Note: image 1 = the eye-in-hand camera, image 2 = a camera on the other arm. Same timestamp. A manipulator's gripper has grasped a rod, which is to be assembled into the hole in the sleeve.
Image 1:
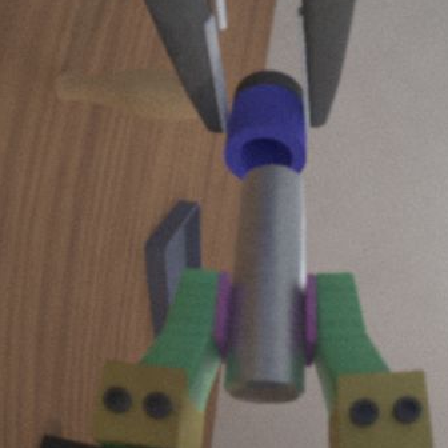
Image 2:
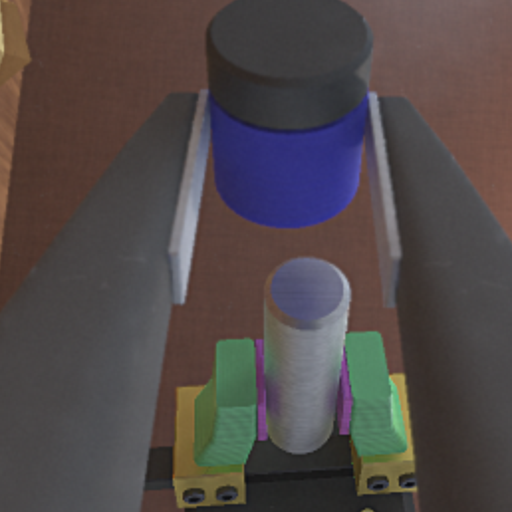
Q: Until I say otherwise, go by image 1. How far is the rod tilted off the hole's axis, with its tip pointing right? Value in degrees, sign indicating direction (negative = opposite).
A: 0
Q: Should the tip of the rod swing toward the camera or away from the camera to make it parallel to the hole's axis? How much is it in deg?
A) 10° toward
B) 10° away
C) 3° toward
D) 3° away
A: D
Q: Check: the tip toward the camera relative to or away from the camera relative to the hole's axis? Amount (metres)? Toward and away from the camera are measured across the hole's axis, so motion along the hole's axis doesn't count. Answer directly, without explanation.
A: Toward, 0.0115 m
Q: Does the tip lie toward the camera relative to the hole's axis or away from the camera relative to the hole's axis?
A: Toward
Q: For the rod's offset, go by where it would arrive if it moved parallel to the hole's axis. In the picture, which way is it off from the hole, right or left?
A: right
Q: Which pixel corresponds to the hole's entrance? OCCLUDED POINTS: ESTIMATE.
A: (265, 158)
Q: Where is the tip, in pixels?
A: (273, 182)
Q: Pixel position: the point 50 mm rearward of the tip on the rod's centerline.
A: (265, 353)
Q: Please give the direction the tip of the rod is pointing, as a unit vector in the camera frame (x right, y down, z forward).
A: [0.02, -0.69, 0.72]
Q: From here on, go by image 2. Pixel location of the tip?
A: (307, 288)
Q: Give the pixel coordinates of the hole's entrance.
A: (286, 173)
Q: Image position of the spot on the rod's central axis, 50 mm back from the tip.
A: (300, 403)
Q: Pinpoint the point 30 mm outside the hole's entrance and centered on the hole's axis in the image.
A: (284, 270)
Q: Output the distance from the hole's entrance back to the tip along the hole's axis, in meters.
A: 0.0214 m
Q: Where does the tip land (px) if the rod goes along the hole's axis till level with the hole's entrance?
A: (311, 216)
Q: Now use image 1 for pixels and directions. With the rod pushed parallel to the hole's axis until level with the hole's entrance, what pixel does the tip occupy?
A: (275, 132)
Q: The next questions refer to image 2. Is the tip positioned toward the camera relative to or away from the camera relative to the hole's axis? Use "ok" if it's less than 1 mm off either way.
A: Toward
